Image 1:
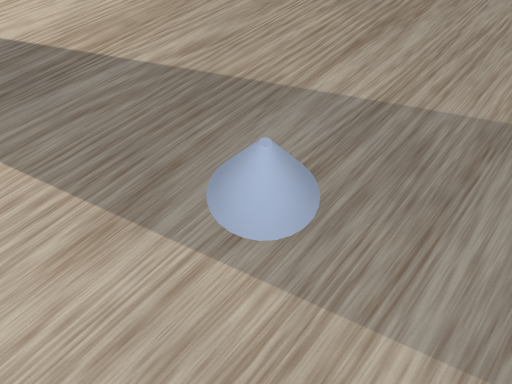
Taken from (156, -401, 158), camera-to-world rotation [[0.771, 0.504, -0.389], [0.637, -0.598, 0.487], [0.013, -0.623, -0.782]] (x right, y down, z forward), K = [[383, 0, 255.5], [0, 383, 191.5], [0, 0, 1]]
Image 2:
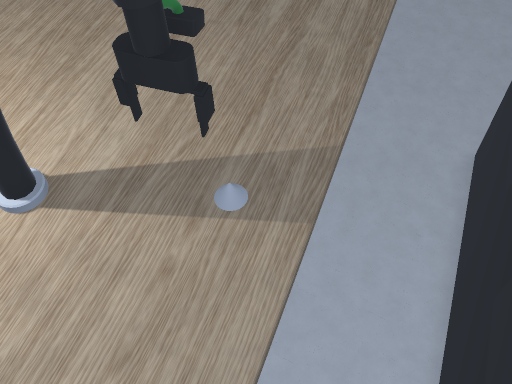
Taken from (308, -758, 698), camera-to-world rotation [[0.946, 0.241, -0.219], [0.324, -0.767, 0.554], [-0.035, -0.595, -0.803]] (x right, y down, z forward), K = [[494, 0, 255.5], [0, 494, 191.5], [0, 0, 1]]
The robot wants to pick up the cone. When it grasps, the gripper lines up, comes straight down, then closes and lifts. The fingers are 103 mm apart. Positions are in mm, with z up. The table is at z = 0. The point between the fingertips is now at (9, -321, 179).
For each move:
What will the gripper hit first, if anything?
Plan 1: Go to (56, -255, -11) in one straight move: The table
